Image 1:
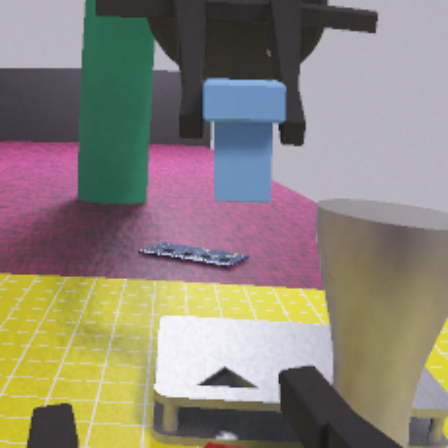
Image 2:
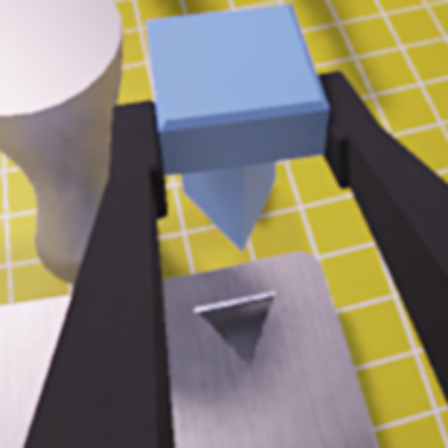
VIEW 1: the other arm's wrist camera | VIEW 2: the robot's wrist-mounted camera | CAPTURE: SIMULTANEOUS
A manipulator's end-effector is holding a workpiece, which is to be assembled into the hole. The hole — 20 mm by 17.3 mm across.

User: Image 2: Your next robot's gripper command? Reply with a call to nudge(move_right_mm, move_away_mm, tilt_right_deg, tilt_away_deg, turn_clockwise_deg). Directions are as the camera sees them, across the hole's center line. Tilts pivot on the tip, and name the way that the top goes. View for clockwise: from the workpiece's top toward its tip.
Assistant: nudge(-0.3, 2.8, -2, -4, -3)
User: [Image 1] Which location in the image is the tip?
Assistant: (241, 199)
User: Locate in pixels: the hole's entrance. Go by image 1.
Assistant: (227, 379)
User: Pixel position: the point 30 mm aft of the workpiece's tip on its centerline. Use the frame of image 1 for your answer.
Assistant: (243, 102)
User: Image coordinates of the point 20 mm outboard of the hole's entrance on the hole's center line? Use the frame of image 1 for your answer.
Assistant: (232, 322)
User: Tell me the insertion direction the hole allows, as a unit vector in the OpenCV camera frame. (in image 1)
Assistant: [-0.03, 0.94, 0.34]
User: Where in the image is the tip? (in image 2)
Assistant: (233, 208)
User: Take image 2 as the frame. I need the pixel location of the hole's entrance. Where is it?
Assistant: (239, 322)
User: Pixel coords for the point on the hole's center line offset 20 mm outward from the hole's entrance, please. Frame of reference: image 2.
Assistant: (237, 288)
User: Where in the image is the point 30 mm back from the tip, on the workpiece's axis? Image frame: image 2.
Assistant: (232, 90)
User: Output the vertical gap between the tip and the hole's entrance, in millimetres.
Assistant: 59.2 mm
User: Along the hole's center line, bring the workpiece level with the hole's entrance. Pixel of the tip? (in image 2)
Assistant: (241, 332)
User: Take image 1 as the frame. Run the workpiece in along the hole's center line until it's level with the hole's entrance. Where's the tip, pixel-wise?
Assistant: (227, 376)
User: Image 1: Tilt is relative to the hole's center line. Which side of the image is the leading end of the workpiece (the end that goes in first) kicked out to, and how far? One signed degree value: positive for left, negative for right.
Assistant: -2°
